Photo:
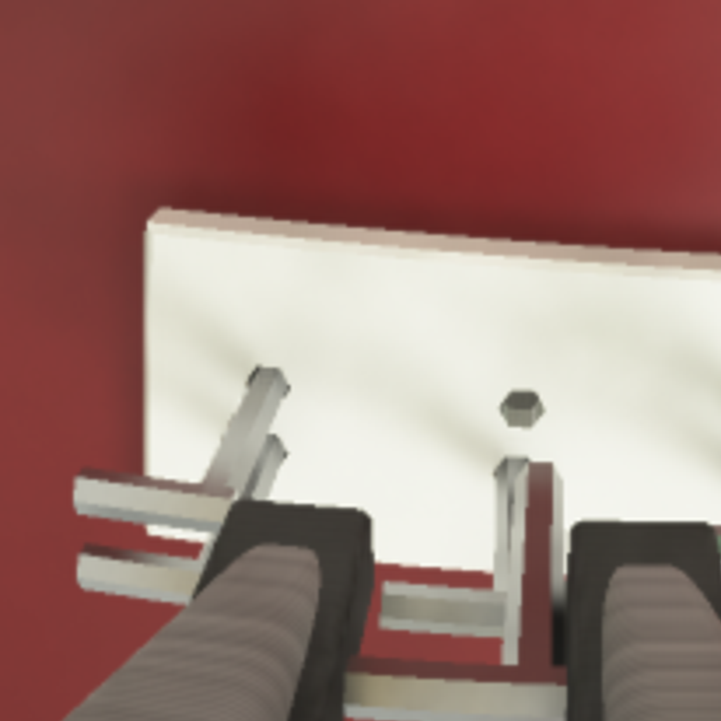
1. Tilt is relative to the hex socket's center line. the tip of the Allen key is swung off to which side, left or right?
right
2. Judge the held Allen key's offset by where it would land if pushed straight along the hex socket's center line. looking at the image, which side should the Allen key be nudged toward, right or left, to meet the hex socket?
left
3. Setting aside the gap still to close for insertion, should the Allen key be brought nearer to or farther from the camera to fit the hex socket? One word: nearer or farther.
farther
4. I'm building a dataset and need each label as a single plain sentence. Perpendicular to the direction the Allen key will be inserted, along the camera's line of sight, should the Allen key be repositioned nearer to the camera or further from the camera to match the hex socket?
It should be repositioned further from the camera.
